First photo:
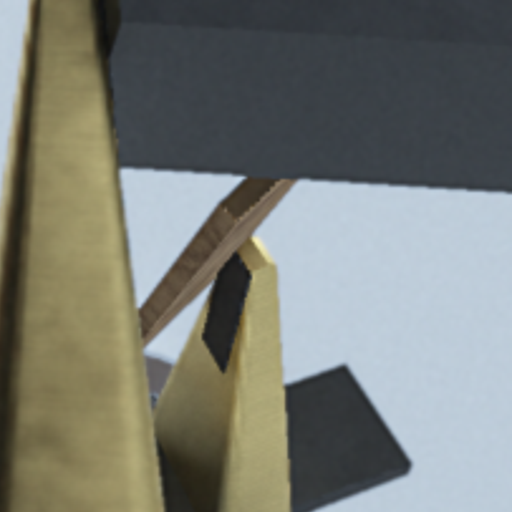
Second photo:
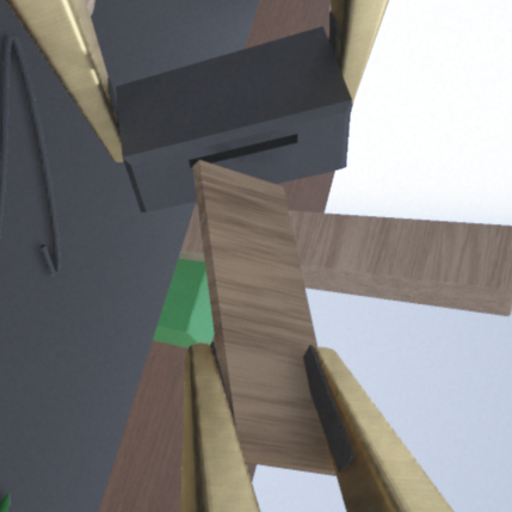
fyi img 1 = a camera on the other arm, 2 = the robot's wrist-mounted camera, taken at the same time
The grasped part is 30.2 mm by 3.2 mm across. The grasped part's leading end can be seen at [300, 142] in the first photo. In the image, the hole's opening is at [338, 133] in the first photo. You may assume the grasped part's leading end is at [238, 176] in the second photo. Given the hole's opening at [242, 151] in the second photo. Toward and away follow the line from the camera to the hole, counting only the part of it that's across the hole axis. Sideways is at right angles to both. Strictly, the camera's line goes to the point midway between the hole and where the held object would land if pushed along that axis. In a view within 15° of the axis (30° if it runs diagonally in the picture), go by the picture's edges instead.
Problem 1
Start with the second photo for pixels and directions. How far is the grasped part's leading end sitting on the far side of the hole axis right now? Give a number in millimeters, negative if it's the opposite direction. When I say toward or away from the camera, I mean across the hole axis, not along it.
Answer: 2
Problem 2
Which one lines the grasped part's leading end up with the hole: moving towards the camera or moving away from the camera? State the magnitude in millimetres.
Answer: Towards, 2 mm
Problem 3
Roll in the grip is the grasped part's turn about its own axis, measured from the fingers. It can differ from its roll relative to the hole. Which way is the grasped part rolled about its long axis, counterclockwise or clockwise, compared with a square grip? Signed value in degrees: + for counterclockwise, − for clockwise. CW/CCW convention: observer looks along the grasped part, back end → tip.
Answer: -22
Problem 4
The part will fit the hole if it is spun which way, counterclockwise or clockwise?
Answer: counterclockwise
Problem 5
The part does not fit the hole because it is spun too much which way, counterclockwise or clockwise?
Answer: clockwise
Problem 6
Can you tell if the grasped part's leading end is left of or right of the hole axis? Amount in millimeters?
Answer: Left, 2 mm
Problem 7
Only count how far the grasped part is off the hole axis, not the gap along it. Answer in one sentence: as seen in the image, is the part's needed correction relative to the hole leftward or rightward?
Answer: Its needed correction is rightward.
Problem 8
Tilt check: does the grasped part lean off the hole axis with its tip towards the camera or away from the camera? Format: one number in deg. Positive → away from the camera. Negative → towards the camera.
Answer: -3
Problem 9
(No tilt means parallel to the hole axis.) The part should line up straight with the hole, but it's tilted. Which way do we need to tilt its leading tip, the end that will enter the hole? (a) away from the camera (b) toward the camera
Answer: a
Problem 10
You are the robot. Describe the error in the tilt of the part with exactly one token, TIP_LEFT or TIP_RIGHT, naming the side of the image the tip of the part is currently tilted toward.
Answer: TIP_RIGHT
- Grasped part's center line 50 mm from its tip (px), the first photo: [200, 267]
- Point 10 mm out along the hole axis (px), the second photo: [248, 176]
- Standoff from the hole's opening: 7 mm
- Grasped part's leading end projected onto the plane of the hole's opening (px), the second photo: [234, 158]
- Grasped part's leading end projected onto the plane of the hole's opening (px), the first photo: [316, 116]
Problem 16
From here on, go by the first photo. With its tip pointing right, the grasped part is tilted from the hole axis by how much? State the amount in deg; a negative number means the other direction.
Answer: 4
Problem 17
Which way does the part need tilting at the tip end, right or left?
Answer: Left
